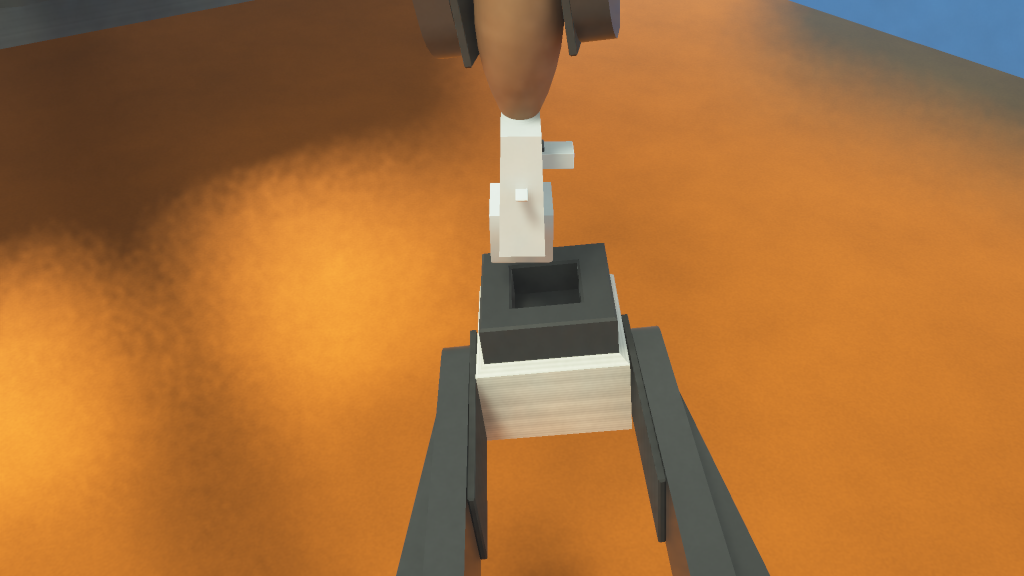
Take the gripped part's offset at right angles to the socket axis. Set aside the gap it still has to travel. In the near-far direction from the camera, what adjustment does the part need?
Move it nearer the camera.
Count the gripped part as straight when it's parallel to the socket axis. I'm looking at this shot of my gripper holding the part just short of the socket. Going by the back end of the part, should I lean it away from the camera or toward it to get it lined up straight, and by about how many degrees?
Away from the camera, 2°
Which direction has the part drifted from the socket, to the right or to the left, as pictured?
It has drifted to the left.
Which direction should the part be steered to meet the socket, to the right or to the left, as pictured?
It should be steered to the right.
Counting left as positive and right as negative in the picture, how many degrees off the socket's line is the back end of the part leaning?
-5°
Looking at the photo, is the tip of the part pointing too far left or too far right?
It's pointing too far left.
